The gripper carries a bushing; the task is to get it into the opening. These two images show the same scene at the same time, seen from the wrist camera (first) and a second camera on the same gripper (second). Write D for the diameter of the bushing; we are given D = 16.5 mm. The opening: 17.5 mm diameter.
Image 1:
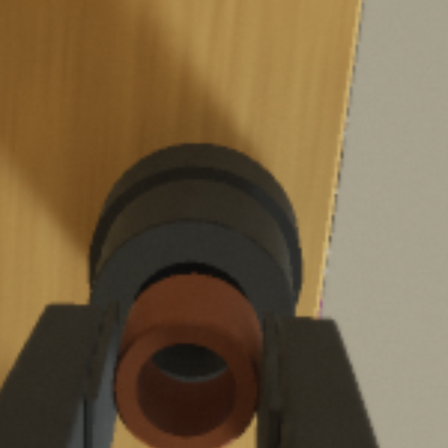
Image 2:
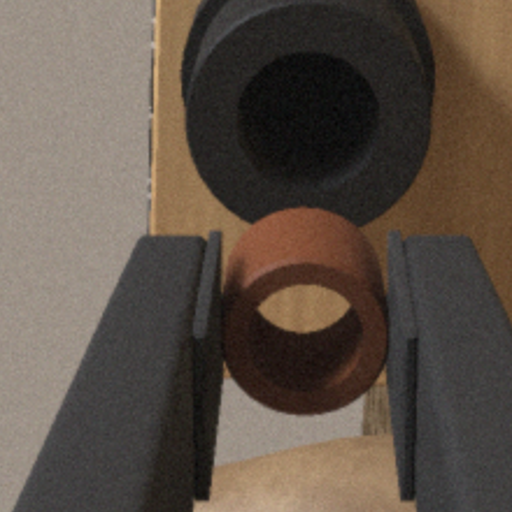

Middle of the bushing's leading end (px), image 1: (192, 339)
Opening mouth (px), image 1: (191, 320)
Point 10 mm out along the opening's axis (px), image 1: (189, 345)
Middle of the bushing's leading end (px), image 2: (303, 282)
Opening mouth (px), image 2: (308, 122)
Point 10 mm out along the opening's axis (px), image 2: (308, 144)
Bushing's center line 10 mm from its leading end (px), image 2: (304, 316)
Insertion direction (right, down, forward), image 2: [0.00, -0.31, 0.95]
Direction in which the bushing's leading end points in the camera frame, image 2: [-0.02, -0.31, 0.95]
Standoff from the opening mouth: 32 mm
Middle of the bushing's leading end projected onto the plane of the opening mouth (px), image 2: (303, 194)
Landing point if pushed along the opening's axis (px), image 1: (198, 259)

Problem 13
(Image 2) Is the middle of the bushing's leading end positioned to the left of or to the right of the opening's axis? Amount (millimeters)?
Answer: 1 mm left

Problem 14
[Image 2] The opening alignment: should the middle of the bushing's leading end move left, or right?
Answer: Right

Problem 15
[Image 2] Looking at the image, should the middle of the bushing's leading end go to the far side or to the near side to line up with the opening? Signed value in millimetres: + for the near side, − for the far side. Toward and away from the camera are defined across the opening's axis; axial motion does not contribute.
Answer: 9
